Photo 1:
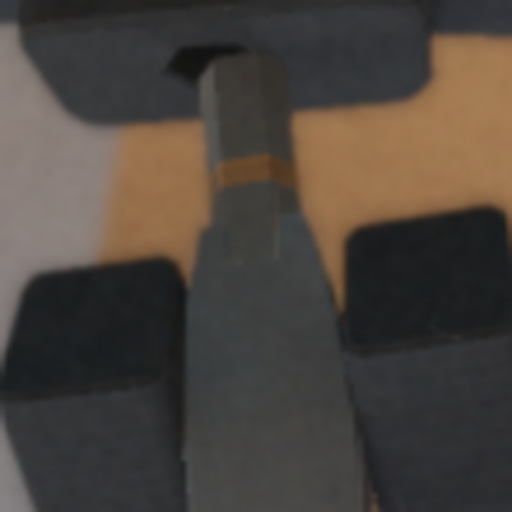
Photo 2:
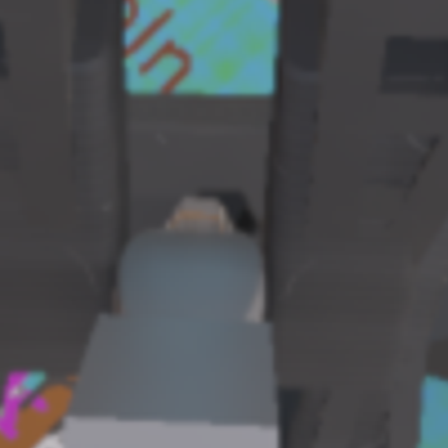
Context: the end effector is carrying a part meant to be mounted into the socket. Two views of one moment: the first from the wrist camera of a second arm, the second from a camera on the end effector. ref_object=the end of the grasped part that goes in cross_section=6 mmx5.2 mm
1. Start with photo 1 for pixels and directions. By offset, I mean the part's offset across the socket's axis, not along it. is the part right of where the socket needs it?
yes
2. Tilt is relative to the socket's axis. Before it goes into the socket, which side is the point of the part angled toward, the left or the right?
It's angled toward the left.
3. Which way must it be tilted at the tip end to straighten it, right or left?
right
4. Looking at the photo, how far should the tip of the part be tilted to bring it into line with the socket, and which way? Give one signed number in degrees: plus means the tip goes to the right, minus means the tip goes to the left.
5°
